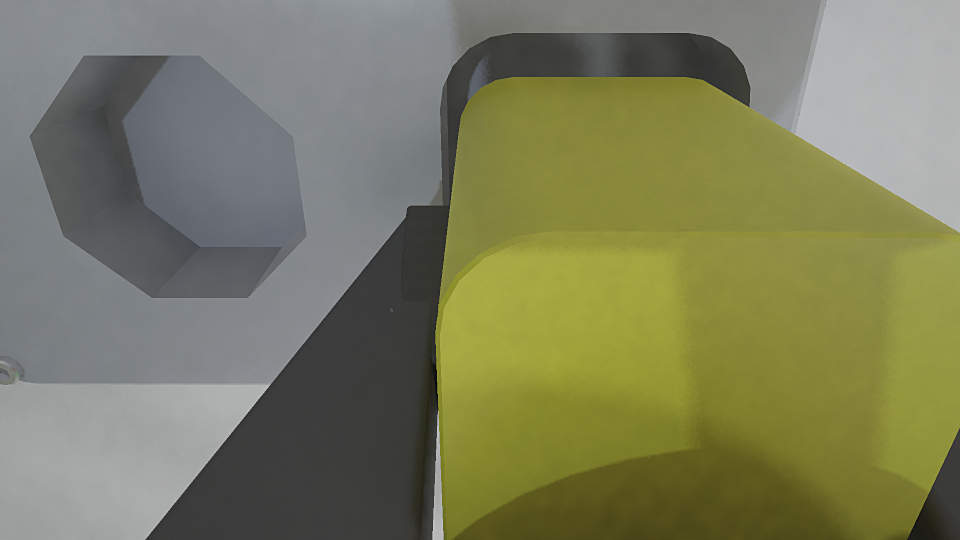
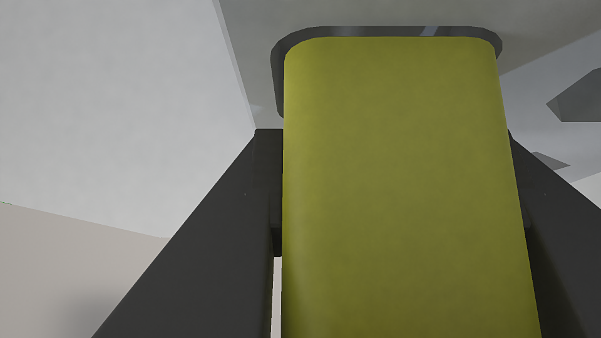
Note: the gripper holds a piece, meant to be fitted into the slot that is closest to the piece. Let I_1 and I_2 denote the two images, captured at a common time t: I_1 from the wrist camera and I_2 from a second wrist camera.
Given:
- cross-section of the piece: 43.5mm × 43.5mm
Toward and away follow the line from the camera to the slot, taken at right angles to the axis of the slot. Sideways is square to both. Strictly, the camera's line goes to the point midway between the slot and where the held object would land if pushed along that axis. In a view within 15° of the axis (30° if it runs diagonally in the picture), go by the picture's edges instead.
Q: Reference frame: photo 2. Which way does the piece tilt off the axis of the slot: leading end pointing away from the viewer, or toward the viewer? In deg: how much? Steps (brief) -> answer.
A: If it were straight, the piece would be seen about 63° from end-on
It's seen about 62° from end-on
Its tail end leans 63 - 62 = 1° toward the viewer, so its leading end points away from the viewer
So: Away, 1°
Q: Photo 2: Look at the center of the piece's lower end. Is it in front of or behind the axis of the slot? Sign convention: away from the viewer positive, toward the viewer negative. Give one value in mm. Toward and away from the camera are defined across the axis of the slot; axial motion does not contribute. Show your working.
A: Photo 2: leading end at (375, 90), slot at (372, 88)
Photo 1: leading end at (587, 208), slot at (588, 188)
Let g be the gap along the axis, d the offset away from photo 2's camera, and s the offset to the right in photo 2
s ≈ 0.7 mm
In photo 2 it looks 0.5 mm out along the axis: 0.89 g + 0.46 d = 0.5
In photo 1 it looks 3.1 mm out along the axis: 0.37 g - 0.89 d - 0.24 s = 3.1
Solving: g = 2.0 mm, d = -2.8 mm
So: -2.8
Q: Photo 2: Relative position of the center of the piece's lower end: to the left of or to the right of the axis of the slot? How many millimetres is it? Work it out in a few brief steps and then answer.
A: Leading end at (375, 90), slot at (372, 88)
Gap along the axis ≈ 2.0 mm
Pushed straight in, it lands at (375, 82)
Its miss has a component of 3.0 px to the right
Scale that way ≈ 4.1 px/mm
Offset = 3.0 / 4.1 = 0.7 mm
So: Right, 0.7 mm
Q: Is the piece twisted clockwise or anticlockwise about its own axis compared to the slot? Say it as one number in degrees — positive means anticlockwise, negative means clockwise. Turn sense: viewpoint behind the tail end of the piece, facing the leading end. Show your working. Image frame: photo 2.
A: Across its leading end, its midline runs from (286, 90) to (464, 90)
Matched to the slot, that would run from (286, 90) to (464, 90)
So it's rolled about 0°
So: 0
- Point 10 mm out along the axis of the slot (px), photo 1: (597, 210)
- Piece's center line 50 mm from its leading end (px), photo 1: (666, 399)
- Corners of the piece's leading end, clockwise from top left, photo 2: (282, 35), (511, 35), (434, 125), (289, 125)
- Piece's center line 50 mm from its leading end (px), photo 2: (388, 307)
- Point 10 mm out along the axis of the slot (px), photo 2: (374, 125)
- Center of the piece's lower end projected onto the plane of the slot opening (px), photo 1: (585, 204)
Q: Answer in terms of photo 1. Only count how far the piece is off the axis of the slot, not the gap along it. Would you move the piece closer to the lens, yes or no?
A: Yes
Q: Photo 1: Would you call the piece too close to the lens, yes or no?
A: No
